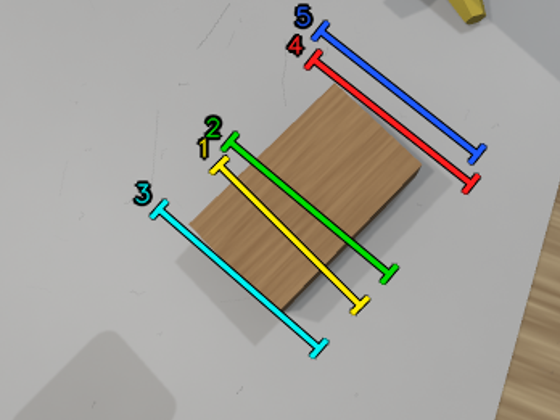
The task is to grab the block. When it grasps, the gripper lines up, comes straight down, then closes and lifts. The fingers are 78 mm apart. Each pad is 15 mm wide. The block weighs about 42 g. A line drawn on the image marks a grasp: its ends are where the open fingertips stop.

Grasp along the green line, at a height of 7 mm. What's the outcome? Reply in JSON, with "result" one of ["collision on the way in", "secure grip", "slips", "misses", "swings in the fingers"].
{"result": "secure grip"}
